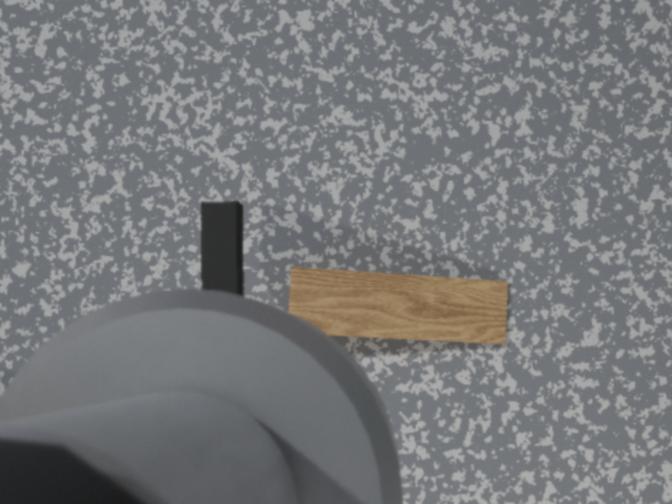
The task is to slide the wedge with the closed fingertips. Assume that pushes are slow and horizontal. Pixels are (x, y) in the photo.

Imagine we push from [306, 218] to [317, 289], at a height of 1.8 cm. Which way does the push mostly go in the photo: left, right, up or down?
down

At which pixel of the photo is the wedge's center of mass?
[372, 305]

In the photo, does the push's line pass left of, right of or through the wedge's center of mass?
Left of it

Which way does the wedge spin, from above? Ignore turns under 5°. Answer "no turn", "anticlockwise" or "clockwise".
anticlockwise
